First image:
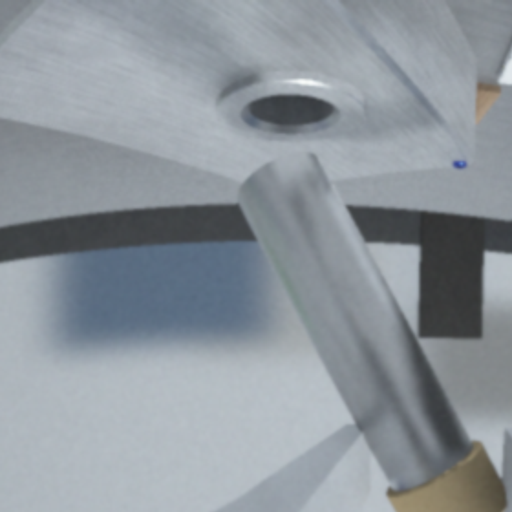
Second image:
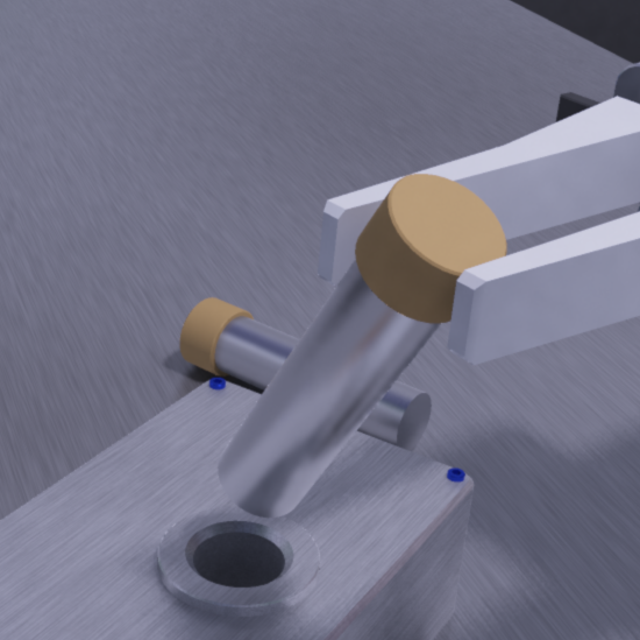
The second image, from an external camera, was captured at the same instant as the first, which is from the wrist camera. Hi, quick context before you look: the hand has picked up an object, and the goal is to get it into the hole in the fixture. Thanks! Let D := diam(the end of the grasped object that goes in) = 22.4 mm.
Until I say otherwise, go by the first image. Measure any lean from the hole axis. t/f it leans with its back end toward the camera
true

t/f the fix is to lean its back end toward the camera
false

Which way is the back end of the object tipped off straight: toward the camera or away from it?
The back end is tipped toward the camera.

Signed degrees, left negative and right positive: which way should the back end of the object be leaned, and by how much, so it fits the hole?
-27°

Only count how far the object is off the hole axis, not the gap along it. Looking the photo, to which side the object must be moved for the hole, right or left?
Right

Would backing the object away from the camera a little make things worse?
No
